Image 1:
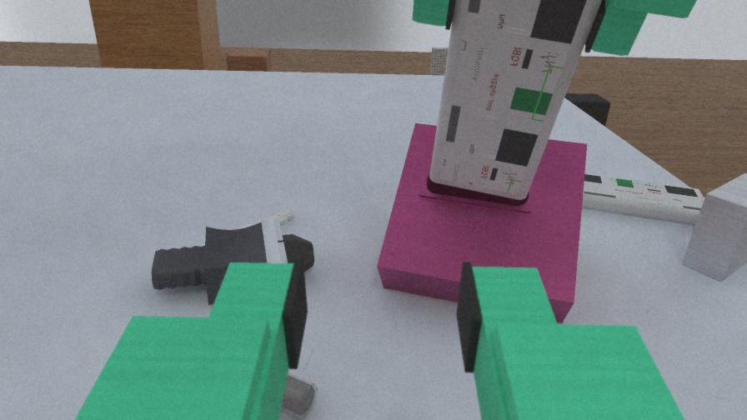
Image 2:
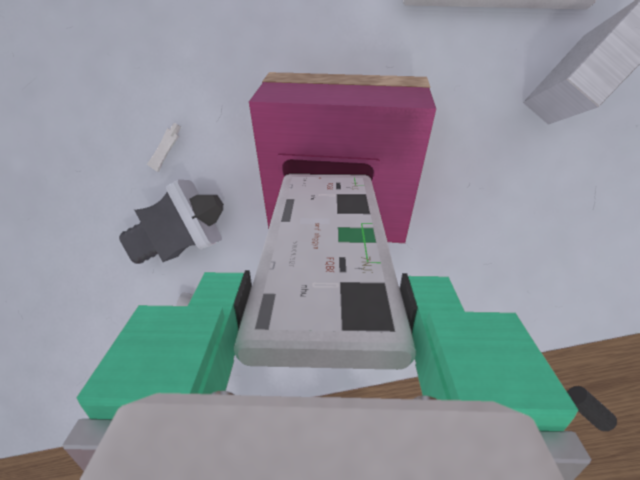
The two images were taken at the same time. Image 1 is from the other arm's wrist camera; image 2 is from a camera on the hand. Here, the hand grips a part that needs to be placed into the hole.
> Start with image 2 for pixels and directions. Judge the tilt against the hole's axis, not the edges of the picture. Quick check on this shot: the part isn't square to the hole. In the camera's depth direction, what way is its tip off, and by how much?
Away from the camera, 11°

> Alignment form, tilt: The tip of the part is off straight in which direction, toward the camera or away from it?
The tip is off straight by 11° away from the camera.

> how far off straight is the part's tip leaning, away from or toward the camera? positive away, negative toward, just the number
+11°

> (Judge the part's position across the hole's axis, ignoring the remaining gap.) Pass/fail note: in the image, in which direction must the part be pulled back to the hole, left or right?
Left

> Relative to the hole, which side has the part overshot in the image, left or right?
Right

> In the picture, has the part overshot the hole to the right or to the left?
It has overshot to the right.

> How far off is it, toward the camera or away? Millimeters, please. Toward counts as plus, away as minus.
-2.4 mm

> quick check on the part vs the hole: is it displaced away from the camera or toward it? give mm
away from the camera, 2.4 mm

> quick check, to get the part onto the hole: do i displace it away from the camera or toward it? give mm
toward the camera, 2.4 mm

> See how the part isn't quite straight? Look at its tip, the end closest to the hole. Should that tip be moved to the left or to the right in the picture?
Right

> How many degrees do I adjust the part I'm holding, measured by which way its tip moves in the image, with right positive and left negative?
4°

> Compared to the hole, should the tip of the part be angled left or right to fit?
Right.
